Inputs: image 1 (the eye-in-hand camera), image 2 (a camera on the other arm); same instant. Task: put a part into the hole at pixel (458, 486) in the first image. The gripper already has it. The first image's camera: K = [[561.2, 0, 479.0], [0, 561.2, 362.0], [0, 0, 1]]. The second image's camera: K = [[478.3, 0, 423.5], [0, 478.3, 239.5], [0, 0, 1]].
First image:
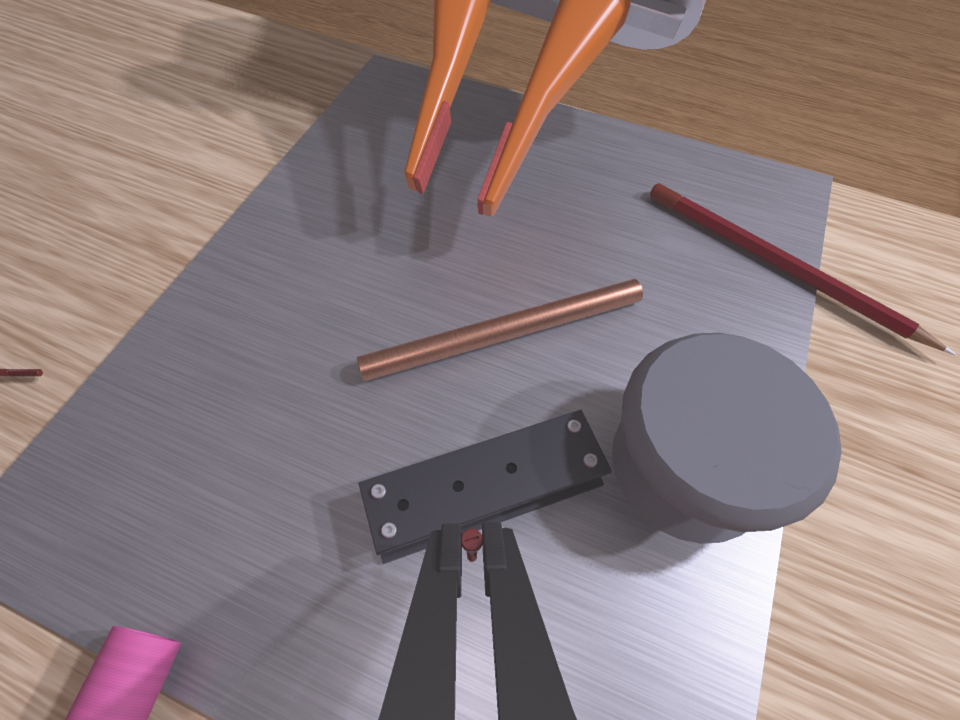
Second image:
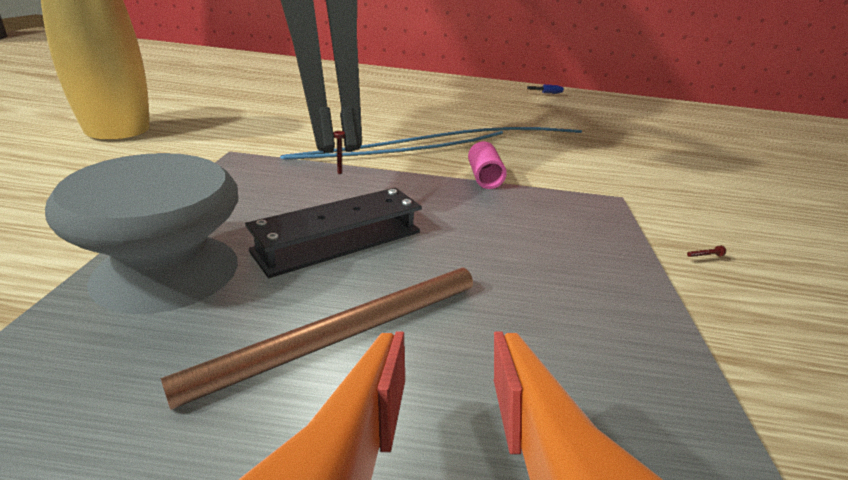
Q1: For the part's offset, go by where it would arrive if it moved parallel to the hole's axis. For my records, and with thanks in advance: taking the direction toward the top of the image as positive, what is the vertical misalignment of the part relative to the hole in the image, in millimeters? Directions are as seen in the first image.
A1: -23.5 mm
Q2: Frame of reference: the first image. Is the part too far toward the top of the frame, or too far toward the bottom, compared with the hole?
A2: Too far toward the bottom
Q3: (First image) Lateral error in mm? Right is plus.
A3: 4.6 mm
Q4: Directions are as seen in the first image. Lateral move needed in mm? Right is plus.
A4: -4.6 mm
